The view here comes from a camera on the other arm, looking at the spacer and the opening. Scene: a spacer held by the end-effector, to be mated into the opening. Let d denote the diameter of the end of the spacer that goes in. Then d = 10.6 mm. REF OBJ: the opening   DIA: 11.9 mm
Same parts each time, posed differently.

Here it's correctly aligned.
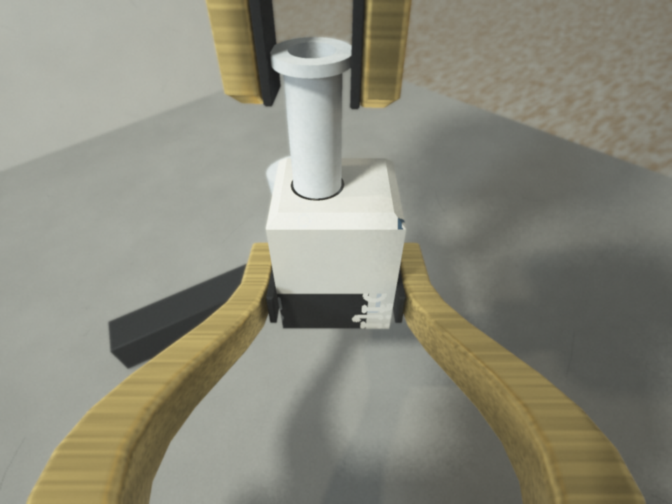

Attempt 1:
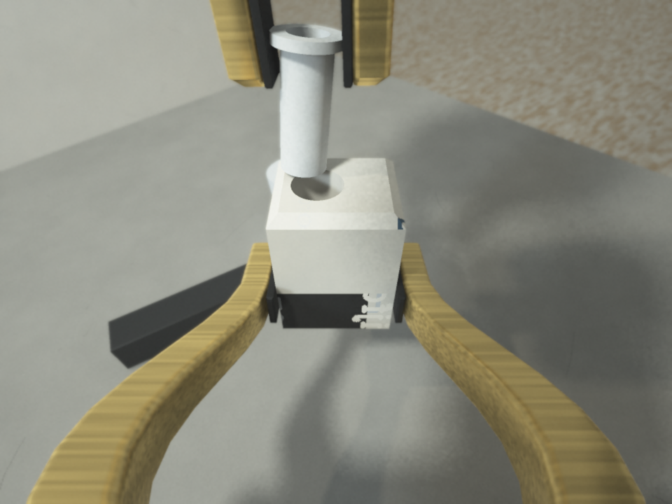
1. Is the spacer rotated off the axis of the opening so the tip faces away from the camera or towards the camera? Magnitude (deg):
towards, 4 deg
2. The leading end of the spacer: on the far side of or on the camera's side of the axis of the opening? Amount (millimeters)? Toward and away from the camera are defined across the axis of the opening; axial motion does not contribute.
far side, 6.5 mm
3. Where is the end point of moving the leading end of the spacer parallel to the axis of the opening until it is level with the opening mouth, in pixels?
[303, 168]
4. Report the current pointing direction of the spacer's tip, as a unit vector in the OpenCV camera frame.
[-0.08, 0.75, 0.65]
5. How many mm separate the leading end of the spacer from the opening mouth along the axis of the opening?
0.7 mm

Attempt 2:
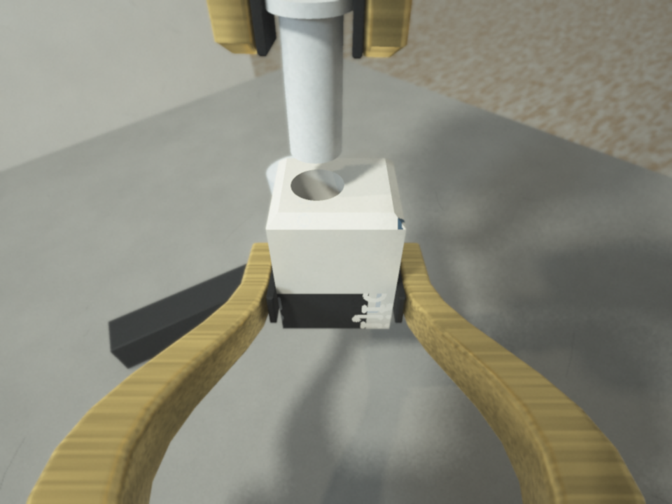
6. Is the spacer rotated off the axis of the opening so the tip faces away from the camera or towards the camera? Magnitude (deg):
0 deg
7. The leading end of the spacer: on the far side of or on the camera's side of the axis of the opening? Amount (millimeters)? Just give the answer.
0.0 mm
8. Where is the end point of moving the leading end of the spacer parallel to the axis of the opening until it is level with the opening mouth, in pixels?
[317, 184]
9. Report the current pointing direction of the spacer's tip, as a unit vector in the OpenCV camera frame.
[0.00, 0.71, 0.71]
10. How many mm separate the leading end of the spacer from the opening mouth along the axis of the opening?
8.6 mm

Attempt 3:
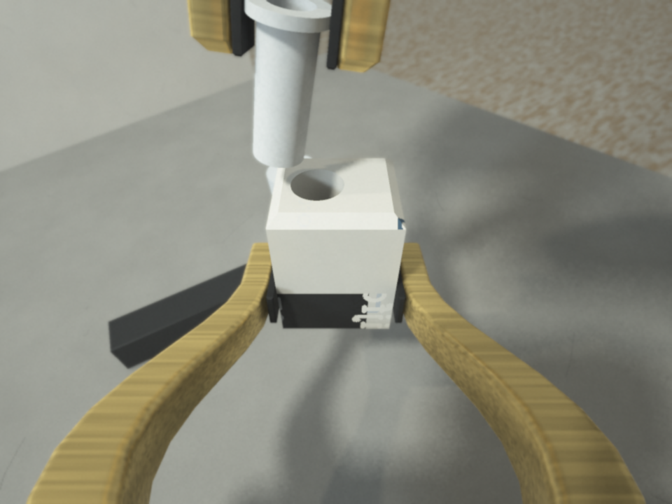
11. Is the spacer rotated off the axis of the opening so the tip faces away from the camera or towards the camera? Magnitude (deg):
away, 2 deg
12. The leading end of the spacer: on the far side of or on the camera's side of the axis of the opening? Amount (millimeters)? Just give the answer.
far side, 1.2 mm
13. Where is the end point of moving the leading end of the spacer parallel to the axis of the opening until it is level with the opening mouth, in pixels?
[282, 183]
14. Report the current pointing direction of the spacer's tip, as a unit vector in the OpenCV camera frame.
[-0.17, 0.69, 0.70]
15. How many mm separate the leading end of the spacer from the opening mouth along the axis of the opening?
7.5 mm

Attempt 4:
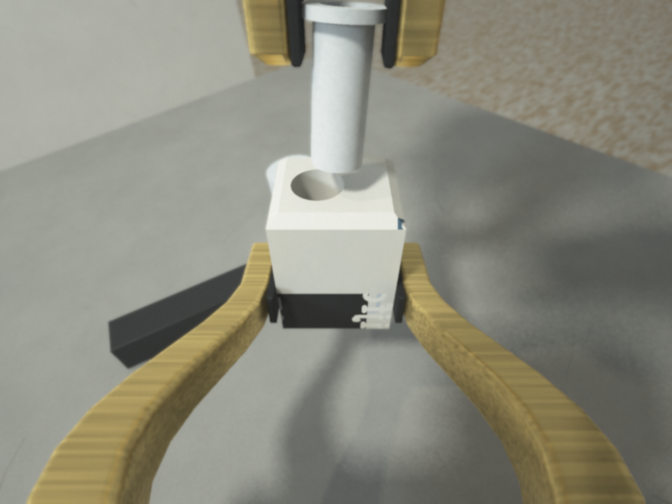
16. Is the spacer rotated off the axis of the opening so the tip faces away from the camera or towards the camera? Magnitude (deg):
towards, 8 deg
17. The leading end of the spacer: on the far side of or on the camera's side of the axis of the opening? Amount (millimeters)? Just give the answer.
camera's side, 1.5 mm
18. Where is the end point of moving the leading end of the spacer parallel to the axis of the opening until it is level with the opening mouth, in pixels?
[336, 188]
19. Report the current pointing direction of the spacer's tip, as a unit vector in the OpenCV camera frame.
[-0.05, 0.80, 0.60]
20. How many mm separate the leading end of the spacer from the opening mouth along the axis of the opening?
6.6 mm

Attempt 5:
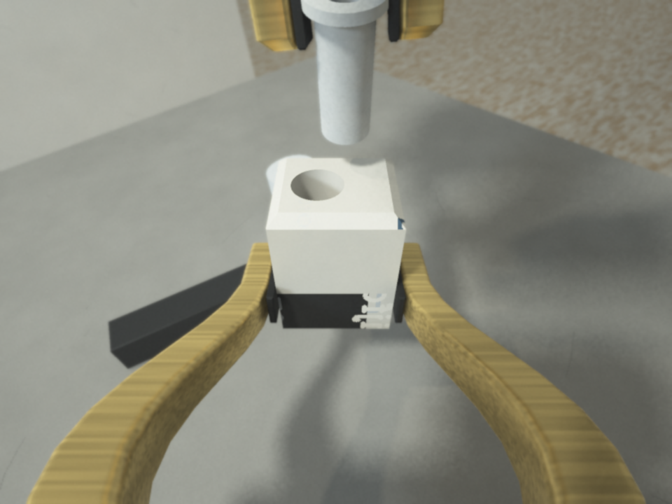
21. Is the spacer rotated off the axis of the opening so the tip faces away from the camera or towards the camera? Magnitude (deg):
away, 14 deg
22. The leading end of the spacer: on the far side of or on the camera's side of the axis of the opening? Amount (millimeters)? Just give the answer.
far side, 7.7 mm
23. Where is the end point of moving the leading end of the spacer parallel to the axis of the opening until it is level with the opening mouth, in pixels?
[344, 164]
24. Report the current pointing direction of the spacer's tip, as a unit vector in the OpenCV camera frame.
[0.02, 0.52, 0.85]
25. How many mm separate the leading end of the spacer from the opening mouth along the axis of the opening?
9.4 mm

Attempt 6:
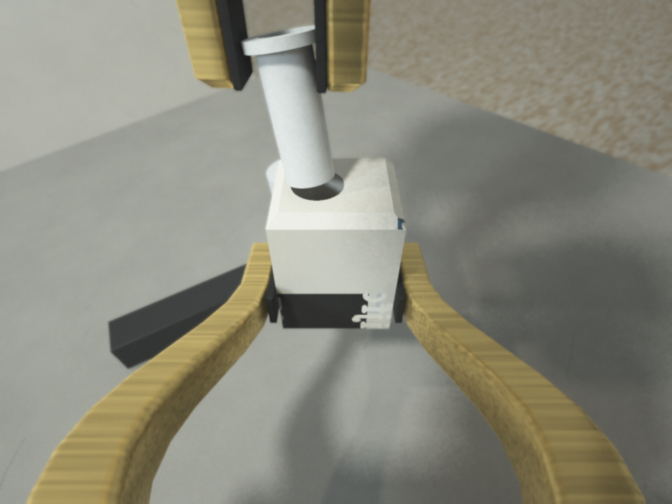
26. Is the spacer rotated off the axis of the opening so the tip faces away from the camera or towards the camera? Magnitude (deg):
towards, 11 deg
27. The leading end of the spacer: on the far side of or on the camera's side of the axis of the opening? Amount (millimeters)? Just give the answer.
camera's side, 0.4 mm
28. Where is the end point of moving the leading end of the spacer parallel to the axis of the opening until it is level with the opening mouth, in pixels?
[311, 185]
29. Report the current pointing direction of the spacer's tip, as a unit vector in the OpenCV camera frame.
[0.16, 0.81, 0.56]
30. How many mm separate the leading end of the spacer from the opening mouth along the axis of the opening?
2.3 mm

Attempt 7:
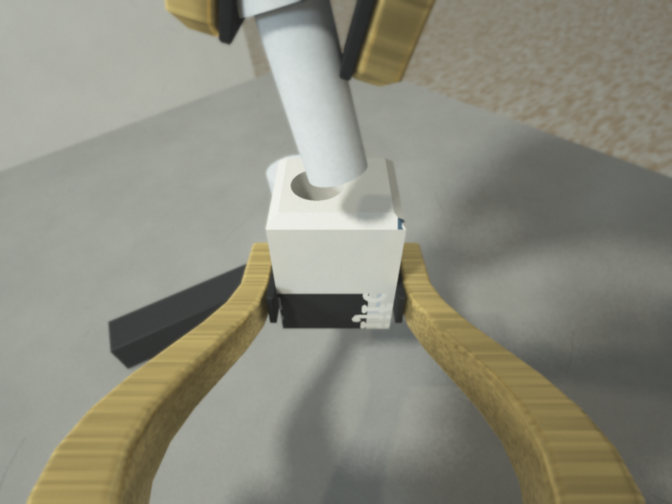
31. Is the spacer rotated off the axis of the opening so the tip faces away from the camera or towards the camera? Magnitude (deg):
towards, 9 deg
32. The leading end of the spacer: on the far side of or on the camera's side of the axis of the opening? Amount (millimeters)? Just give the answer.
camera's side, 14.2 mm
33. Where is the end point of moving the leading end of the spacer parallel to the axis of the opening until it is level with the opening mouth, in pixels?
[337, 226]
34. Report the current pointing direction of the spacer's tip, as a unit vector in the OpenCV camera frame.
[0.26, 0.78, 0.57]
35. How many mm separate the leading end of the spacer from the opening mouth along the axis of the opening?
12.5 mm
